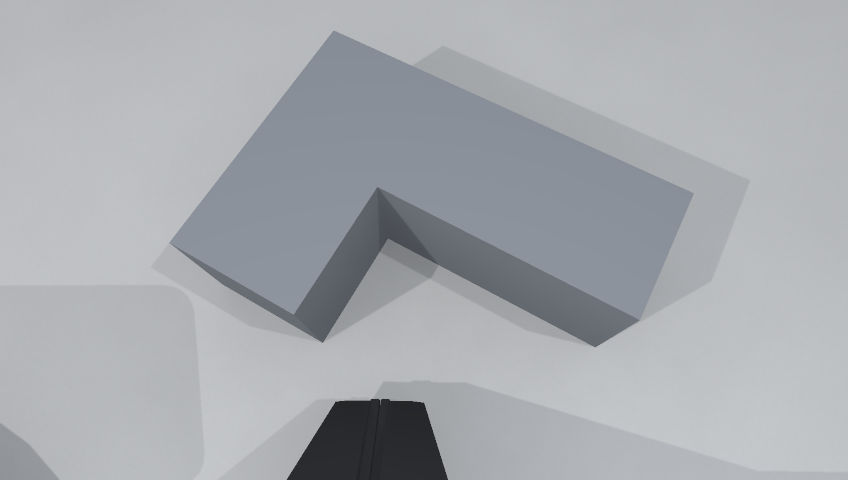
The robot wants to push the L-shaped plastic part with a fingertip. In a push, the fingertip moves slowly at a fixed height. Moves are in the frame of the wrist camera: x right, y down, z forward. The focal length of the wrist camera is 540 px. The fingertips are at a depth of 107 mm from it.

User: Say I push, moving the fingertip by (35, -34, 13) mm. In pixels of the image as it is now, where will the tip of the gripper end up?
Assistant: (543, 242)

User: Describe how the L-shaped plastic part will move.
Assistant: It slides, and turns counterclockwise by about 20° (seen from above).
